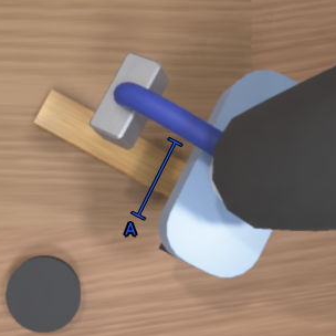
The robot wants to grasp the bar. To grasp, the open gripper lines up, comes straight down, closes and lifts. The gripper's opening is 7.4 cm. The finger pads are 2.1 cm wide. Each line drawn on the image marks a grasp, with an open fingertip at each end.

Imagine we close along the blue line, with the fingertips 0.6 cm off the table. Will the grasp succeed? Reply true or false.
true
